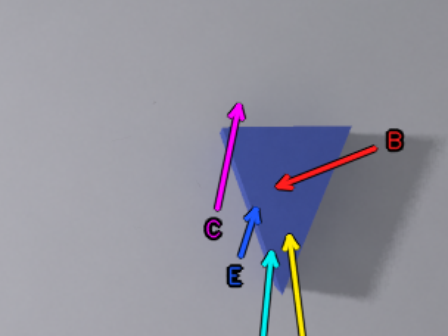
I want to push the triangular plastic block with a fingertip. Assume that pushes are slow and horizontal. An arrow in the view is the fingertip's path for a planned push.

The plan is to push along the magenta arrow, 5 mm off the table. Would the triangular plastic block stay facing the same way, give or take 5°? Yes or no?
No
